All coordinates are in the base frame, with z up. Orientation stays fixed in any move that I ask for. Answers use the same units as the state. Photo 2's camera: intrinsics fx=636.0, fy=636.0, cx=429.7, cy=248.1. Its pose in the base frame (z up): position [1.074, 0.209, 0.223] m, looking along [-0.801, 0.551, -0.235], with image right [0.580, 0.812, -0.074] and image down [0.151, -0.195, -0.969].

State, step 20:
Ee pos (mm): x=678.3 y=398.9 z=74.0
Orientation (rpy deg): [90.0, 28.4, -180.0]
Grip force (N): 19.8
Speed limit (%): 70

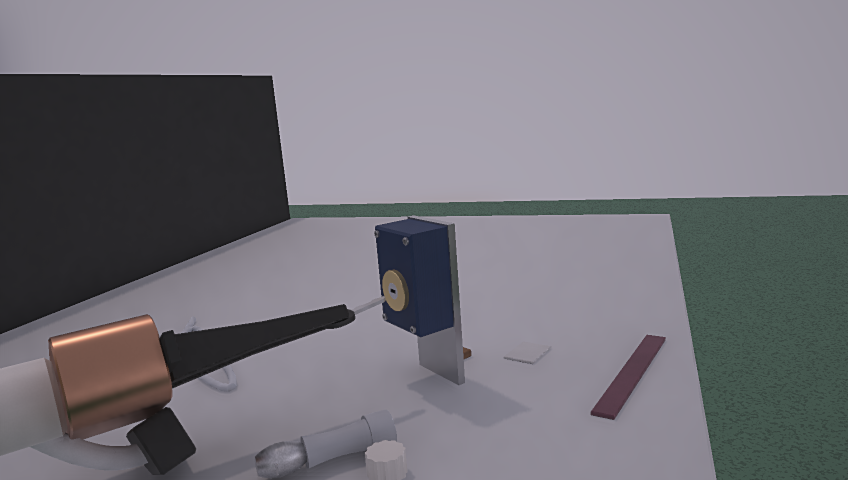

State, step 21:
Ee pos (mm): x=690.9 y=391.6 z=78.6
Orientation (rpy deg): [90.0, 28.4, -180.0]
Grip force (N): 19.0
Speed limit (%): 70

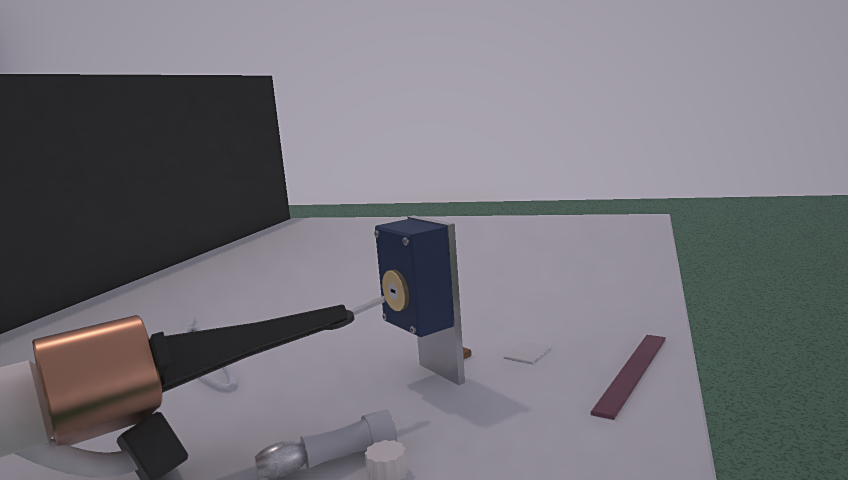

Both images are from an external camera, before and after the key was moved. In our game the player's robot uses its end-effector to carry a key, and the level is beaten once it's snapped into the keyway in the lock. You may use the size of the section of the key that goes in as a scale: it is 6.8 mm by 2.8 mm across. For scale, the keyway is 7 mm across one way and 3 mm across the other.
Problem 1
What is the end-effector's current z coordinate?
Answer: 78.6 mm
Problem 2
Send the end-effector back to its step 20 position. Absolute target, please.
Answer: x=678.3 y=398.9 z=74.0
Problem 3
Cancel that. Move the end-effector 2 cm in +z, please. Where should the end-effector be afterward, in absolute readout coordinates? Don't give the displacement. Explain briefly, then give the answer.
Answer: Now at x=690.9 y=391.6 z=78.6
Move by x=0.0 y=0.0 z=20.0
x: 690.9 + 0.0 = 690.9
y: 391.6 + 0.0 = 391.6
z: 78.6 + 20.0 = 98.6
Final answer: x=690.9 y=391.6 z=98.6
